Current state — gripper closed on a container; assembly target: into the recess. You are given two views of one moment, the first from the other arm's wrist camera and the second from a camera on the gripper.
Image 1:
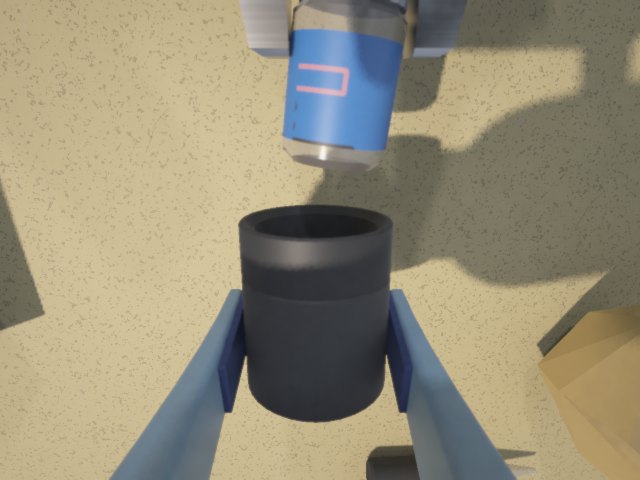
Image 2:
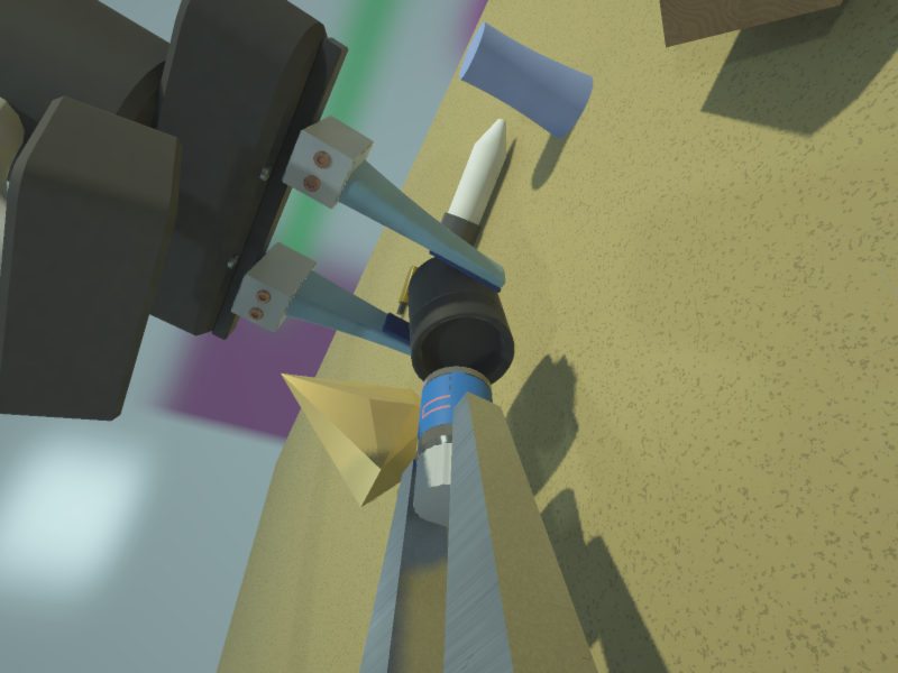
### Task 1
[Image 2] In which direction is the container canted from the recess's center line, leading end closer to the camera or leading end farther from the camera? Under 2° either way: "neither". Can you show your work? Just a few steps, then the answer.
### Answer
Leading end at (457, 386)
10 mm back along its center line: (456, 411)
If it were straight, that would be at (460, 409)
The difference has a component of 1.1 px farther from the camera
At about 2.37 px/mm, that's 1.1 / 2.37 = 0.5 mm
Its back end leans asin(0.5 / 10) = 3° that way, so its leading end points closer to the camera
So: Closer

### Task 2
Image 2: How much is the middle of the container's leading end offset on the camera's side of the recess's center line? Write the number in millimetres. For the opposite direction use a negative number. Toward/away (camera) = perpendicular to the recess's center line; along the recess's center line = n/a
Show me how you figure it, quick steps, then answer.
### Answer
Image 2: leading end at (457, 386), recess at (463, 356)
Image 1: leading end at (331, 162), recess at (315, 218)
Let g be the gap along the axis, d the offset away from image 2's camera, and s the offset to the right in image 2
s ≈ -3.8 mm
In image 2 it looks 9.2 mm out along the axis: 0.64 g + 0.77 d + 0.01 s = 9.2
In image 1 it looks 12.1 mm out along the axis: 0.97 g + 0.14 d + 0.18 s = 12.1
Solving: g = 13.0 mm, d = 1.2 mm
So: -1.2

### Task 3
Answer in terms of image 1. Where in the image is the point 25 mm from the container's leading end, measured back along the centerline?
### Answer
(348, 32)

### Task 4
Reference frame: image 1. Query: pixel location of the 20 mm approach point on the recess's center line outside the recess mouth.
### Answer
(315, 127)

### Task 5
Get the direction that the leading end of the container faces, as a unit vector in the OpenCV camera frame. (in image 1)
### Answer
[-0.12, 0.93, 0.35]

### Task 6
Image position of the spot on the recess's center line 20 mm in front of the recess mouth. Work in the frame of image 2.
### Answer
(471, 397)

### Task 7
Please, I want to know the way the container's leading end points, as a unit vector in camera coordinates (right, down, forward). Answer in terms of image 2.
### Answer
[0.03, -0.65, 0.76]

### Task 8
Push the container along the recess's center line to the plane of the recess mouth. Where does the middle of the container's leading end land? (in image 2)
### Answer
(452, 360)

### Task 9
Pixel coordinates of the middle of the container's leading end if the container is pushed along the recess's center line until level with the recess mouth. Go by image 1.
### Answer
(330, 220)
